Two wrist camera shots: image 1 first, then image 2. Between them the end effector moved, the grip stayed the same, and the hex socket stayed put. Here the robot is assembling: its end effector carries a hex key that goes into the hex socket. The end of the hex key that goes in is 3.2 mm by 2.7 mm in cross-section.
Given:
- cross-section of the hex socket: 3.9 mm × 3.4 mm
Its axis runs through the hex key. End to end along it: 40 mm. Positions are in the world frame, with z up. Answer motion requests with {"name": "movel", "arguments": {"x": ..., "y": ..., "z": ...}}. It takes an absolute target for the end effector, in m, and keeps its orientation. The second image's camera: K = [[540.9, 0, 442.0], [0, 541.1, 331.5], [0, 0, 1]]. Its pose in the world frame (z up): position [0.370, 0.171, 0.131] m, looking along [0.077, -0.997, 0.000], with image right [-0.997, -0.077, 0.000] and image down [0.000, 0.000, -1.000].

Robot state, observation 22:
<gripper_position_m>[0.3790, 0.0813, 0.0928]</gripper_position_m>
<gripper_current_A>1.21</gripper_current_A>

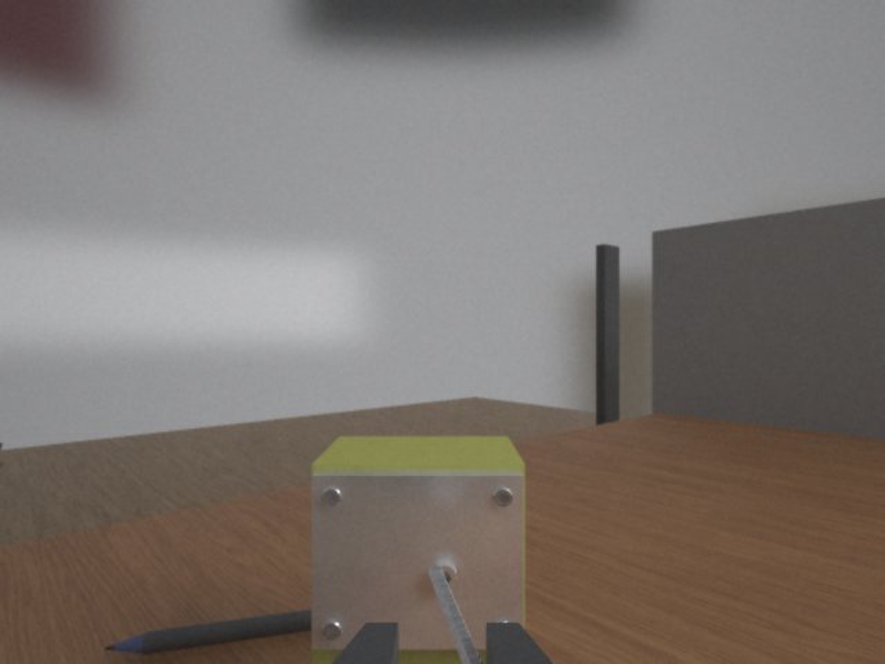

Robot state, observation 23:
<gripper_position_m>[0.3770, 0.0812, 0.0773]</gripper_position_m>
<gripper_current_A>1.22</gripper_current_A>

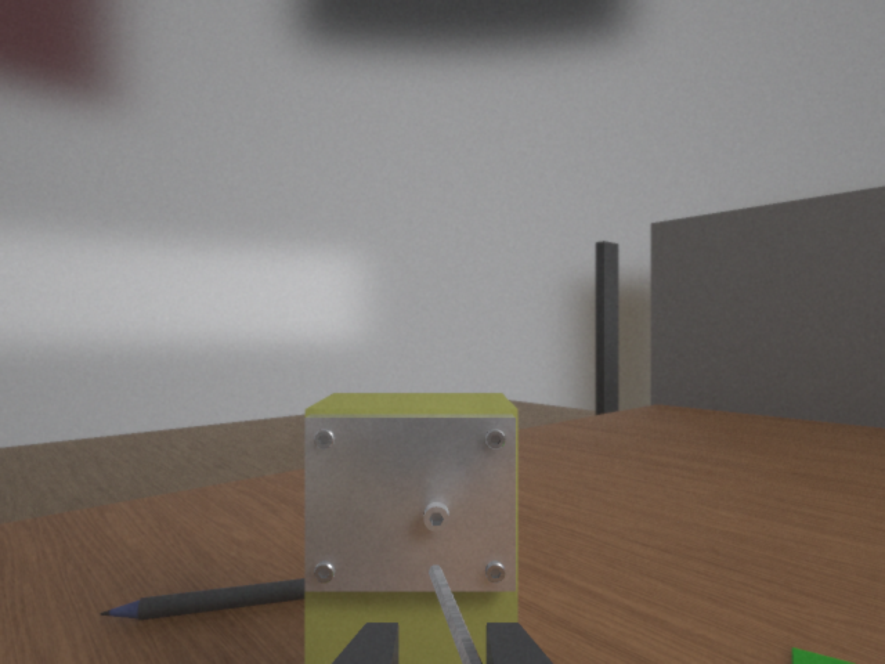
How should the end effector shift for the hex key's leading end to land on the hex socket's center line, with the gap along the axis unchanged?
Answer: {"name": "movel", "arguments": {"x": 0.3770, "y": 0.0812, "z": 0.0812}}
